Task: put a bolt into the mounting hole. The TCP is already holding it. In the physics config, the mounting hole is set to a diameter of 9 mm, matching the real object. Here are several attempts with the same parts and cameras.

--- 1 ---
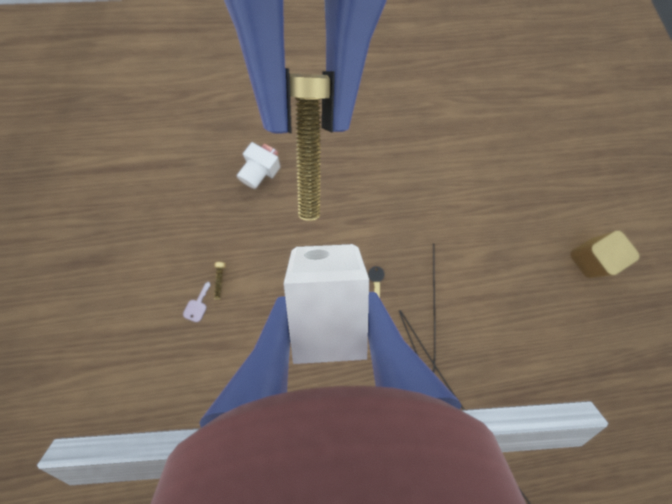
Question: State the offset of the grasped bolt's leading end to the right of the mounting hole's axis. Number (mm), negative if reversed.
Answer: -2
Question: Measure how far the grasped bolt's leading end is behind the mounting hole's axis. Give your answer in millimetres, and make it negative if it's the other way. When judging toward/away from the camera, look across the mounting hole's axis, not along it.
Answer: +8
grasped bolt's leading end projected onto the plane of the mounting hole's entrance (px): [311, 246]
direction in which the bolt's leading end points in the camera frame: [-0.04, 0.85, 0.53]
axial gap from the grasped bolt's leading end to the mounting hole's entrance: 12 mm

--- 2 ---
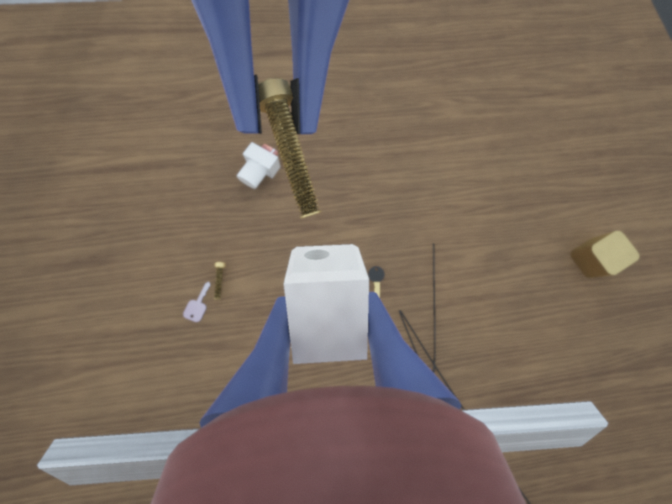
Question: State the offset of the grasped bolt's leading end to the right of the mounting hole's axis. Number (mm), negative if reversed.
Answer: -1
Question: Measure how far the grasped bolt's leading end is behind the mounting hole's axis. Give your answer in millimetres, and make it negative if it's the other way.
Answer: +4
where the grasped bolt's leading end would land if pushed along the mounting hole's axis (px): [313, 250]
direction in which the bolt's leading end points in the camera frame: [0.29, 0.95, 0.13]
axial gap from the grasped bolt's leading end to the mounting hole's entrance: 13 mm

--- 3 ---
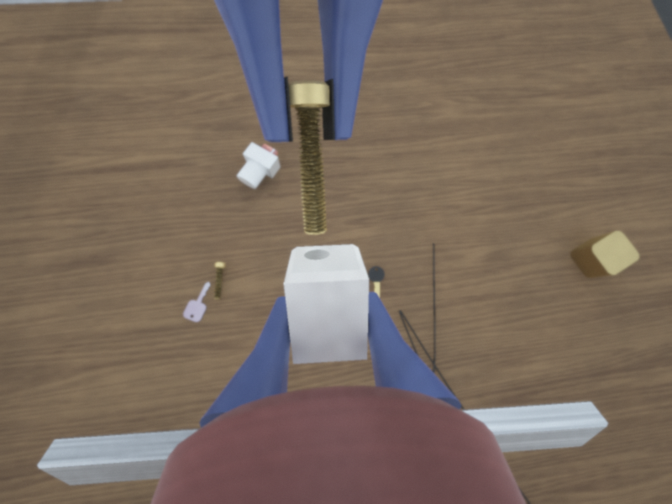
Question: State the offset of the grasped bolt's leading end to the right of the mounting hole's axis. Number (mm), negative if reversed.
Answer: 0
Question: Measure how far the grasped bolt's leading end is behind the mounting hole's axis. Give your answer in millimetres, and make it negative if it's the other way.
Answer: 0
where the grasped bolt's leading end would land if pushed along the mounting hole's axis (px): [316, 254]
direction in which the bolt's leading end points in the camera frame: [0.03, 0.92, 0.39]
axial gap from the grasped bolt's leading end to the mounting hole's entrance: 9 mm

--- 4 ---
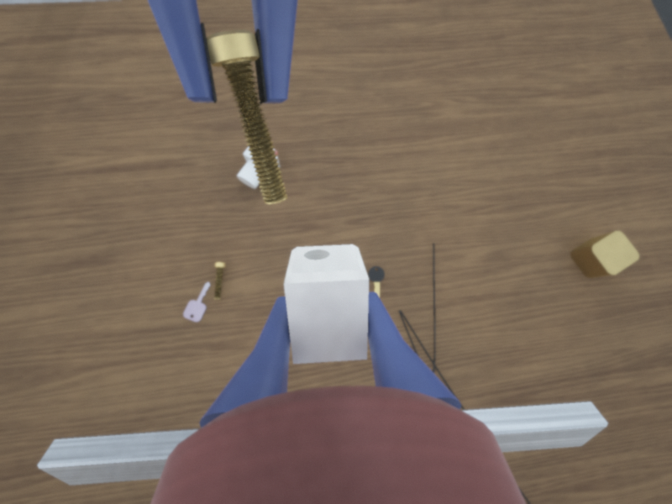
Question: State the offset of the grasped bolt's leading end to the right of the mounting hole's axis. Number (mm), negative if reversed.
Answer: -12
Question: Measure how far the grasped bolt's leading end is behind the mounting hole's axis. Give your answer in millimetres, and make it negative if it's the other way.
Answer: +2
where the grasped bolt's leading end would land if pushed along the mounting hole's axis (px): [282, 254]
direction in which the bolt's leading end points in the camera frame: [0.16, 0.85, 0.50]
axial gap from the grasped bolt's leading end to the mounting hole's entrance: 20 mm

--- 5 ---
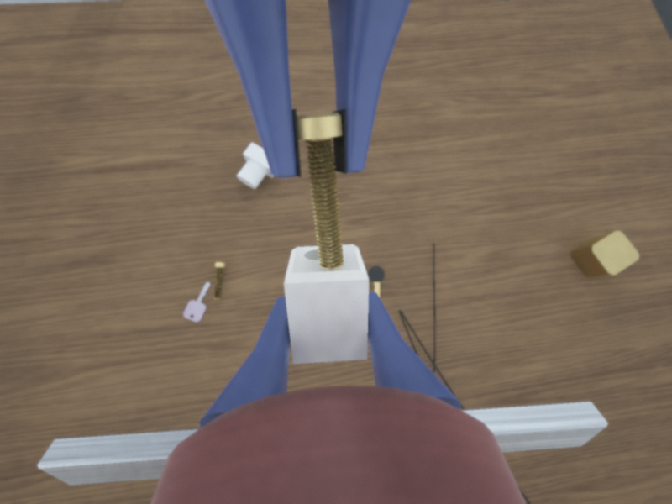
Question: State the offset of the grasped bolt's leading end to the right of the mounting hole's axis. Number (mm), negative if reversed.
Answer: +5
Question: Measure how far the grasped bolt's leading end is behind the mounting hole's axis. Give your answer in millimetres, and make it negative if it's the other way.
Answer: -10
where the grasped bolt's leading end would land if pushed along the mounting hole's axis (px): [332, 265]
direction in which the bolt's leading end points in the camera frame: [0.09, 0.90, 0.42]
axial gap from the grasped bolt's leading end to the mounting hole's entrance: 0 mm

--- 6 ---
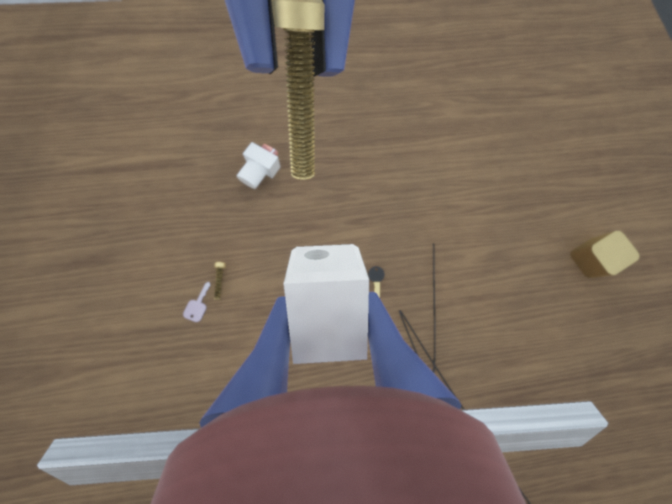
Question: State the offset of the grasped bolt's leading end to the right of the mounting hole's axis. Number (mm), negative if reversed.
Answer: -3
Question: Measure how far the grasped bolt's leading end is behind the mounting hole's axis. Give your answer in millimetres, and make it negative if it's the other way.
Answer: +5
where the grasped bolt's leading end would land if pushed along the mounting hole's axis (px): [308, 249]
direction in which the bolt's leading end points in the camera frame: [-0.05, 0.77, 0.64]
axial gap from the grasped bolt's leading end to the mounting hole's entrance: 27 mm
